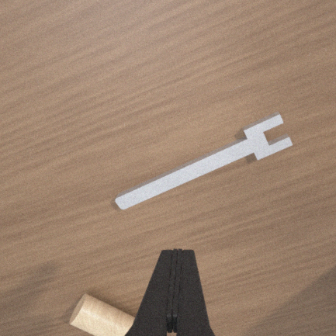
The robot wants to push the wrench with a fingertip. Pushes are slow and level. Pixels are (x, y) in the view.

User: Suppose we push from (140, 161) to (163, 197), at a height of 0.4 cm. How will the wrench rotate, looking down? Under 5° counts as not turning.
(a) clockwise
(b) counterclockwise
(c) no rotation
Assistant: b
